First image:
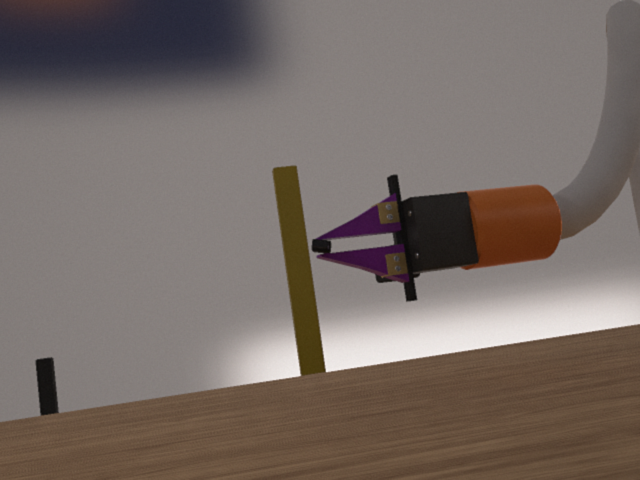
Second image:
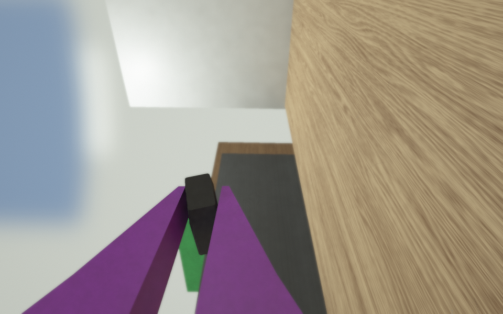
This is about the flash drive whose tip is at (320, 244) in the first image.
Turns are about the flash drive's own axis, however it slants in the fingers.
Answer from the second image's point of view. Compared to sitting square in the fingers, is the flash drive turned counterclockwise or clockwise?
Counterclockwise
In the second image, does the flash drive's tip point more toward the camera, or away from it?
Away
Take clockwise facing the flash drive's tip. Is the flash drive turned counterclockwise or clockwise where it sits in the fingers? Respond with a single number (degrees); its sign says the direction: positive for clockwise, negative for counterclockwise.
15
